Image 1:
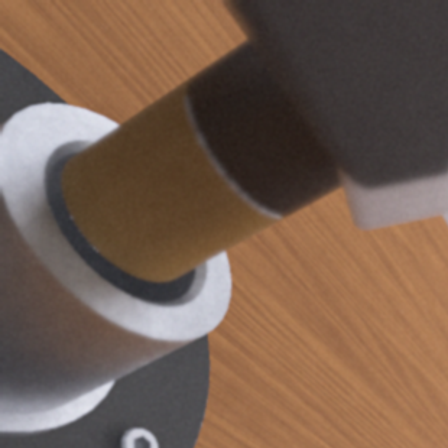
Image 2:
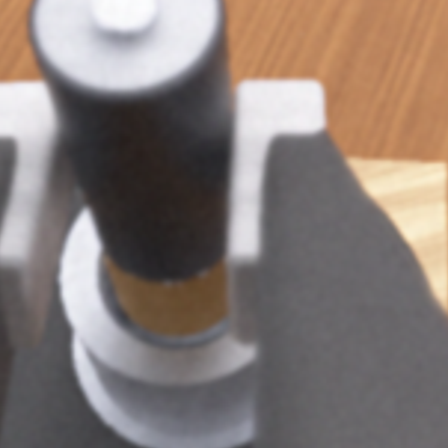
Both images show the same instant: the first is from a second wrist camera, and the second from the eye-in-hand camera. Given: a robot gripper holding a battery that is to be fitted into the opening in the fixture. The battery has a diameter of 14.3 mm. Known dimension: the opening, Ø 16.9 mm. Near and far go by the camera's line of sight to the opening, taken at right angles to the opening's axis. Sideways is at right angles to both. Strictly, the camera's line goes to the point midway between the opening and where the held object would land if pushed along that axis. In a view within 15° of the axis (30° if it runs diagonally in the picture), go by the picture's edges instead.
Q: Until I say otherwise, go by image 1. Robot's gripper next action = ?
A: It's lined up and straight, so guide it straight in.
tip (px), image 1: (129, 219)
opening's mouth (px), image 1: (136, 225)
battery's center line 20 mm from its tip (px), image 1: (285, 124)
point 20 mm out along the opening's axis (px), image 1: (291, 132)
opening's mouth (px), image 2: (180, 266)
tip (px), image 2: (180, 274)
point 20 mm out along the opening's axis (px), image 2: (164, 185)
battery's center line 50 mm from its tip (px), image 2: (126, 12)
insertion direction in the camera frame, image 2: [0.01, 0.53, 0.85]
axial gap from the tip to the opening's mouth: 0.2 mm
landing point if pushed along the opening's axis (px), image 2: (180, 274)
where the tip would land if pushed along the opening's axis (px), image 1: (128, 220)
